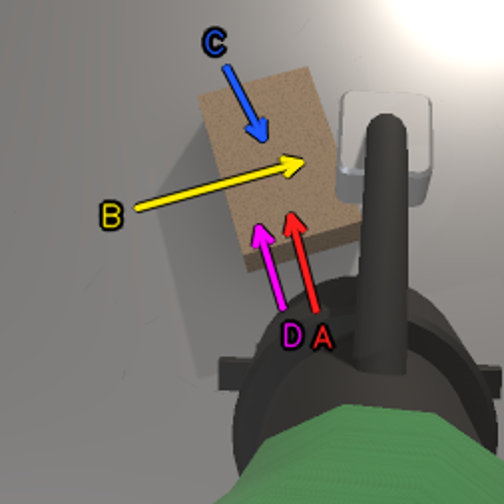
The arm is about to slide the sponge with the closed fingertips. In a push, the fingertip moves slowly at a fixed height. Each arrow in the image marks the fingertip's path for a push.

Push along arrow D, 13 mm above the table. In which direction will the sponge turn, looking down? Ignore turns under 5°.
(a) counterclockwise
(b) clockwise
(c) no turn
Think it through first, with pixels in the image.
The push goes from [282, 308] to [258, 227].
In the image, it goes mostly up.
The center of mass is at [278, 167].
The push's line passes left of the center of mass.
Pushing up, left of the center of mass, turns it clockwise.
Answer: b
